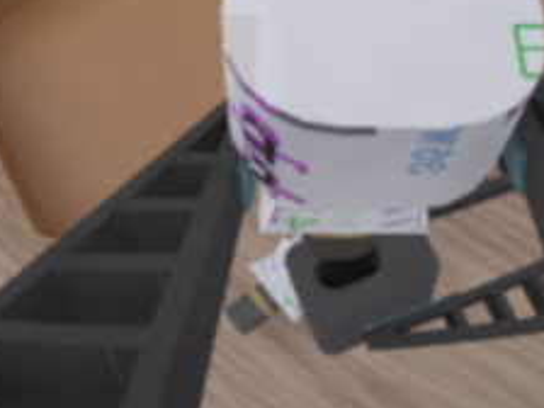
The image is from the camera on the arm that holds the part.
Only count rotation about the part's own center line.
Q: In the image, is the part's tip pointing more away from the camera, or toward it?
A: Away
